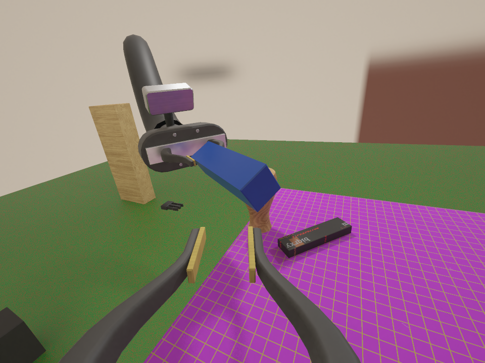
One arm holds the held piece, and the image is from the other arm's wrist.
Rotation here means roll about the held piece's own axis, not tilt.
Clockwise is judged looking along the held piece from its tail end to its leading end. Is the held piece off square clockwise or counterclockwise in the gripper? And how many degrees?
30° clockwise

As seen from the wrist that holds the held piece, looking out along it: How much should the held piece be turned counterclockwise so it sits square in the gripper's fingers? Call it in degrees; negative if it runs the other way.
+30

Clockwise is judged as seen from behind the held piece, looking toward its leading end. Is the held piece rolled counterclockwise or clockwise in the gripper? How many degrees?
30° clockwise

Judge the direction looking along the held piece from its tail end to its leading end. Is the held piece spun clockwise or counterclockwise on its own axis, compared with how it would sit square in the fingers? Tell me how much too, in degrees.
30° clockwise
